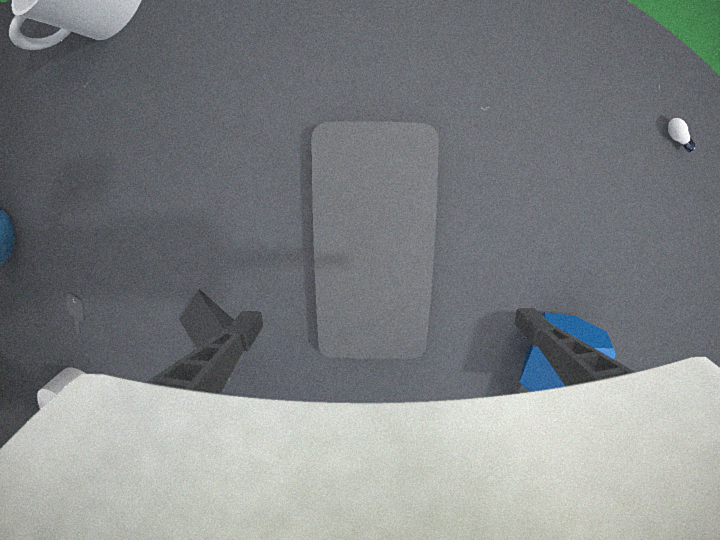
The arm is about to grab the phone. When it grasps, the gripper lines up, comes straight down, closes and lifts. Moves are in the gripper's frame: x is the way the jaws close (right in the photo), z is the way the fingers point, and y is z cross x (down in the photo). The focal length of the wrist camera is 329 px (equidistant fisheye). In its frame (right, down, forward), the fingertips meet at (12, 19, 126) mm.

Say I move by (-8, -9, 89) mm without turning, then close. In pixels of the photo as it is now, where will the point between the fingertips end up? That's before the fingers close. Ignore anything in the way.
(370, 245)

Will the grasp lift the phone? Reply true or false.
true

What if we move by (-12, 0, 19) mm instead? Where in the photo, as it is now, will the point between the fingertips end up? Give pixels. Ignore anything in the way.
(361, 301)

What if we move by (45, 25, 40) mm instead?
(467, 326)
